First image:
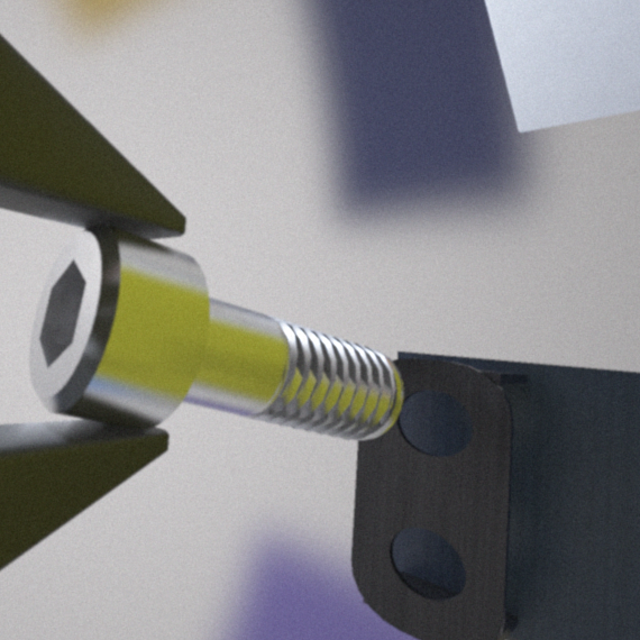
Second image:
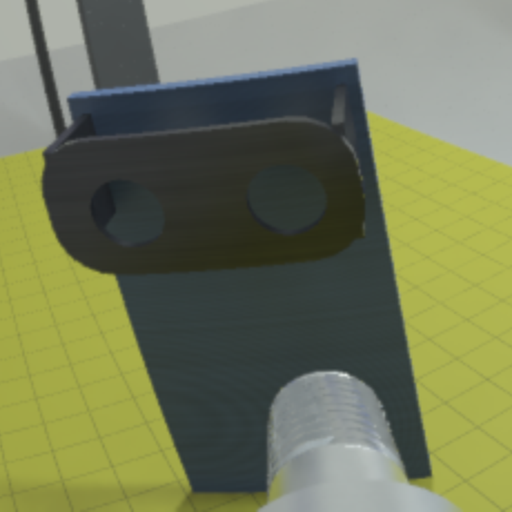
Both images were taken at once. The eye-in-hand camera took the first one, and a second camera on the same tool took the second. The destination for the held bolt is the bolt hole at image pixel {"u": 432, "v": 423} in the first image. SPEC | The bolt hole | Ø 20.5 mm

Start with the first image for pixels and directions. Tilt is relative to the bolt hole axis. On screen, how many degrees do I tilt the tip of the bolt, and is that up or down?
13°, up

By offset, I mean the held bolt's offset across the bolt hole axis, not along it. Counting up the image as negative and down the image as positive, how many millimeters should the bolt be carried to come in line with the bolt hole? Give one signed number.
+8.7 mm

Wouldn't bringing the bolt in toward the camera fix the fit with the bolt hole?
No

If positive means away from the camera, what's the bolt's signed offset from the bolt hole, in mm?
-12.5 mm

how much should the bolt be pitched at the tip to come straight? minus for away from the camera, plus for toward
-13°

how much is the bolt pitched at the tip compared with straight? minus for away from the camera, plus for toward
+13°
